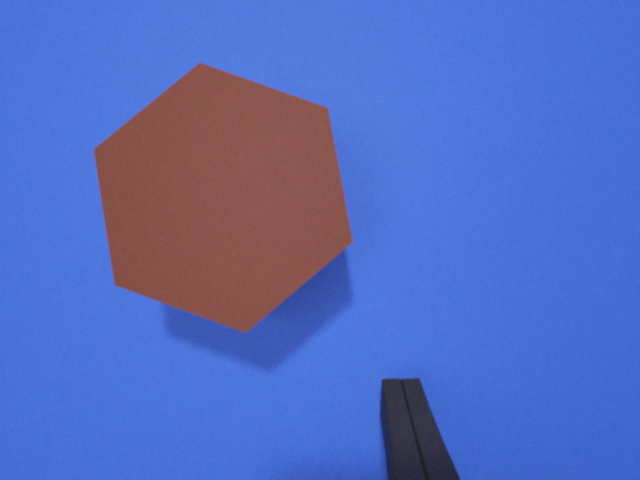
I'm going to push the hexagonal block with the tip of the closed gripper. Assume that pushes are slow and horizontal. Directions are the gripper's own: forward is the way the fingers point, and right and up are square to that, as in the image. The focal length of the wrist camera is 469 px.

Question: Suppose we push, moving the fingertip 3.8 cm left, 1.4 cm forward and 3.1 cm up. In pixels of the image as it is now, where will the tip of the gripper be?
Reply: [262, 278]

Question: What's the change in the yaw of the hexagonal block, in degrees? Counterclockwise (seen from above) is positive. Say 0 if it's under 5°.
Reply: -11
